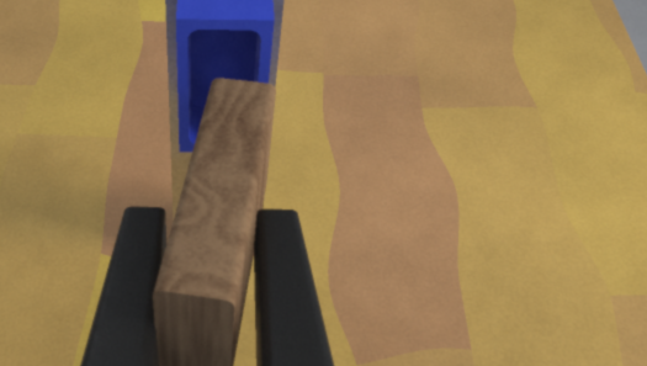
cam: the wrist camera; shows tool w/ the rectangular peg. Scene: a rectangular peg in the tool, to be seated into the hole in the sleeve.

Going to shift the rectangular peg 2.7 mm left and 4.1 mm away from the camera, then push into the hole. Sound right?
Not yet. That move goes the wrong way. Swing the rectangular peg's rear end 9° right, pivoting on its tip. Shift the rectangular peg 2.7 mm left and 4.1 mm towards the camera. Then guide it straight in.
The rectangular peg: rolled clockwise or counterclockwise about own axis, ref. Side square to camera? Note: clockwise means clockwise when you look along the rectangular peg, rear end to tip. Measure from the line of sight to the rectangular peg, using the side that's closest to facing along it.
Counterclockwise
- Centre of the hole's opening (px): [222, 91]
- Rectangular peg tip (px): [240, 136]
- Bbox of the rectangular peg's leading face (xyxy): [209, 77, 276, 188]
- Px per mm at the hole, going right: 6.6
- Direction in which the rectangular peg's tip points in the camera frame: [0.19, -0.77, 0.60]
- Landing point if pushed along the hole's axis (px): [240, 113]
